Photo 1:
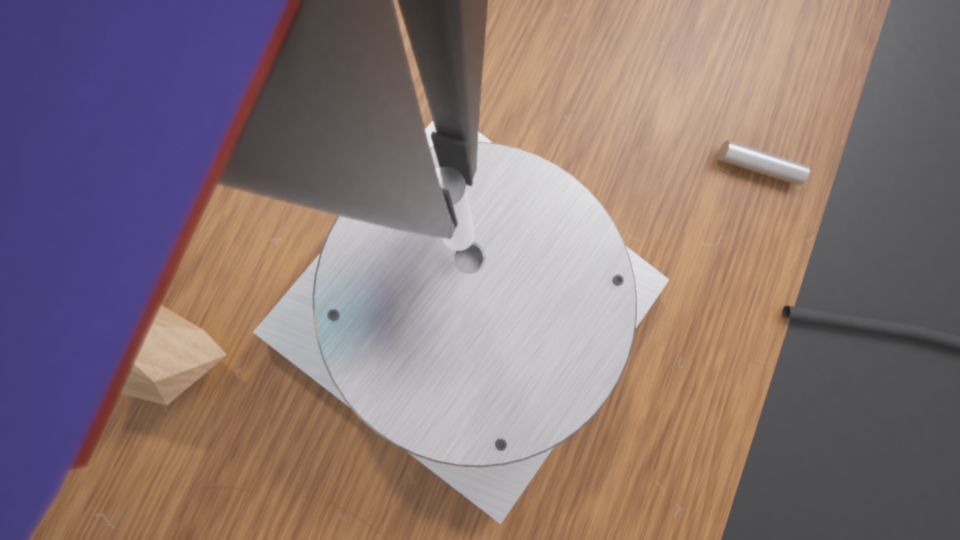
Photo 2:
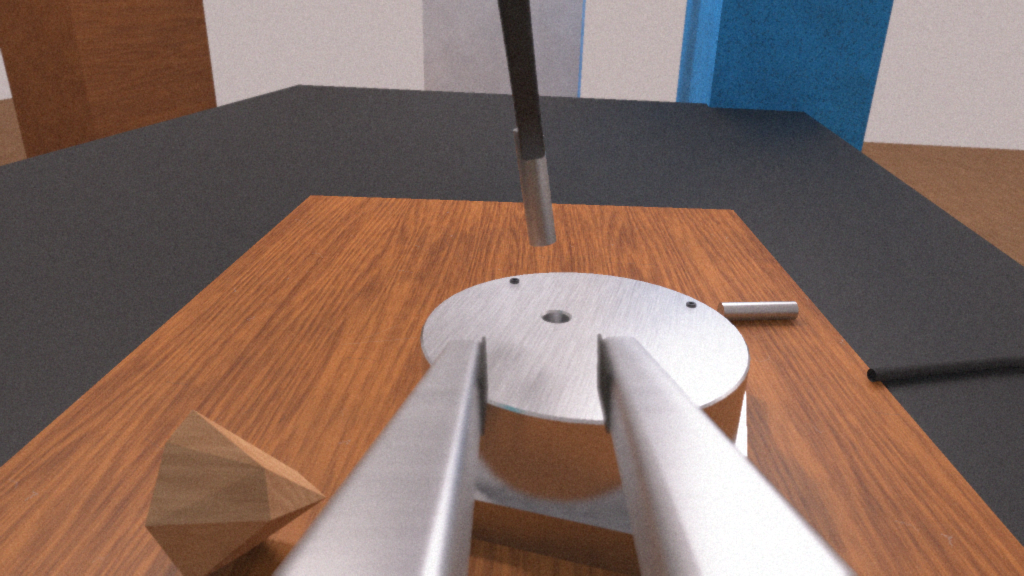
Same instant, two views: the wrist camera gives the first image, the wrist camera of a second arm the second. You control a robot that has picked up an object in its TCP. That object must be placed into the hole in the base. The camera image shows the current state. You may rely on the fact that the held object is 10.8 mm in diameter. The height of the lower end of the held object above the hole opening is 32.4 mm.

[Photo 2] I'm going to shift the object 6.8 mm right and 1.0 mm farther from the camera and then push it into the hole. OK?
No. Swing the object's back end 9° right, pivoting on its leading end. Then make that move, and push it straight in.
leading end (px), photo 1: [458, 234]
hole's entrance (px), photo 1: [469, 257]
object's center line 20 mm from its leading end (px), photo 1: [453, 216]
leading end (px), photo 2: [542, 241]
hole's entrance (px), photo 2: [556, 316]
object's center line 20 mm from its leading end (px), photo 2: [536, 192]
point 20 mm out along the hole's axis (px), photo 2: [558, 271]
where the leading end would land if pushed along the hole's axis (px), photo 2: [539, 316]
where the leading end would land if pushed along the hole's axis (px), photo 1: [452, 252]

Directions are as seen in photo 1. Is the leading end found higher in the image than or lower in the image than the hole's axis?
higher

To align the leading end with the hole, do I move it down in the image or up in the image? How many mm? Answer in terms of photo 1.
1.9 mm down
